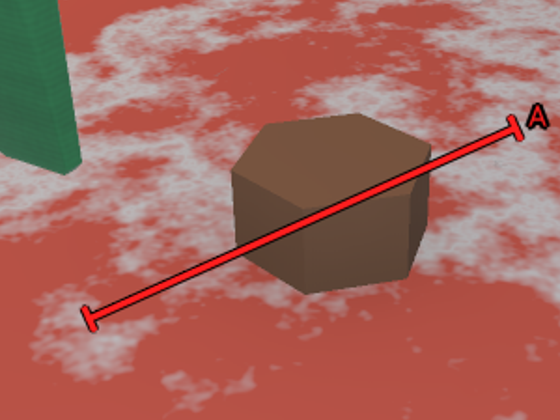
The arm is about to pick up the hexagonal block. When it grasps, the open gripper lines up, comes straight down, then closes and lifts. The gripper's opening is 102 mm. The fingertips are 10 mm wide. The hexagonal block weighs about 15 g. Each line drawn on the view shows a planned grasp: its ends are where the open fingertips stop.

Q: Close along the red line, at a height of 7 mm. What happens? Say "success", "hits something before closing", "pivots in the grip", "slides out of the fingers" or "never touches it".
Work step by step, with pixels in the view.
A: Open fingertips: (89, 318) and (515, 128)
Way in: clear.
The fingers overlap it by 11 mm from their tips.
Width at the pads: 32 mm
Once gripped, the pads press on it head-on.
Weight: about 15 g
Center of mass: (333, 198), 0 mm horizontally from the middle of where it's gripped
The pads can hold that.
Answer: success
